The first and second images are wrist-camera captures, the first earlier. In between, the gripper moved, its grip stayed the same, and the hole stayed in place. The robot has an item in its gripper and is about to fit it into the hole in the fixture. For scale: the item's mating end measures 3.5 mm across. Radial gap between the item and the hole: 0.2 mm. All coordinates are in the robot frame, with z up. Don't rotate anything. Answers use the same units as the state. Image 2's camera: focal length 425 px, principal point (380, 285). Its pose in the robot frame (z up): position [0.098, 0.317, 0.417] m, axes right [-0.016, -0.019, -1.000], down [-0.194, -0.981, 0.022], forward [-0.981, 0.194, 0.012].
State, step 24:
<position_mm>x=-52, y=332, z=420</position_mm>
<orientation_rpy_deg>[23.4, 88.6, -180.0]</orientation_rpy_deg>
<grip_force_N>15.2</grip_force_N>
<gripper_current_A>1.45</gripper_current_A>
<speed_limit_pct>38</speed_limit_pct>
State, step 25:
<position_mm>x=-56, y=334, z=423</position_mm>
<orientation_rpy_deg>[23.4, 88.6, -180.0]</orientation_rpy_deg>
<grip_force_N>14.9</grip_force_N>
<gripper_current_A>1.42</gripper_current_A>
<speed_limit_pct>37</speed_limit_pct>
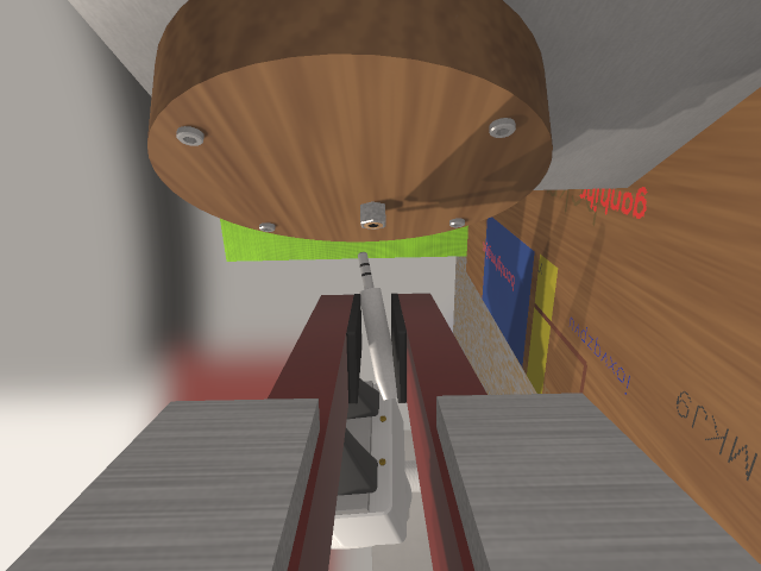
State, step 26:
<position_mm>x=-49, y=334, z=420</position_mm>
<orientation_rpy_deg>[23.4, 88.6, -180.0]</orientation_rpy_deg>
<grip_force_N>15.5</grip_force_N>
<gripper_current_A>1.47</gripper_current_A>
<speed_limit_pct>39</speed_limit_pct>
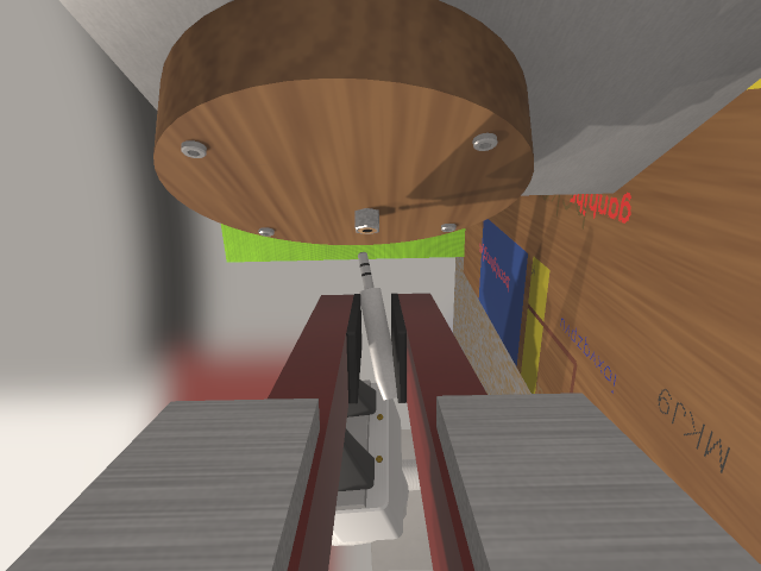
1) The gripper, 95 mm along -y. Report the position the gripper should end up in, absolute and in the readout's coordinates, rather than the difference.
x=-49, y=239, z=420

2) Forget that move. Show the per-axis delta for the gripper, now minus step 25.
x=7, y=0, z=-3

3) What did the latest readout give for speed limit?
39%

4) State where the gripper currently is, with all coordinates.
x=-49, y=334, z=420
